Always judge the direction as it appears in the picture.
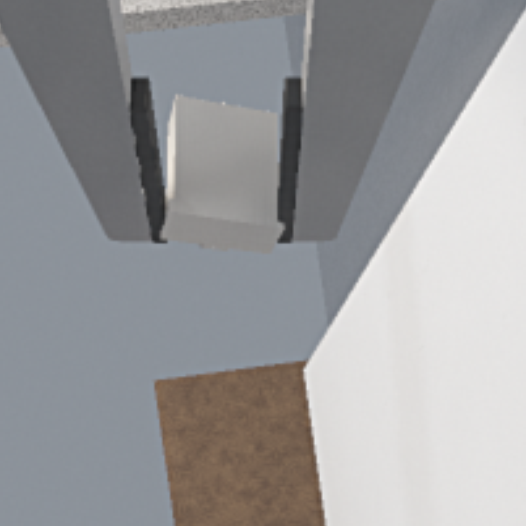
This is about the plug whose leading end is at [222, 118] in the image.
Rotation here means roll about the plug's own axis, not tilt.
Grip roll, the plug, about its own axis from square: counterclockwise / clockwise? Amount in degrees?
14.4° clockwise
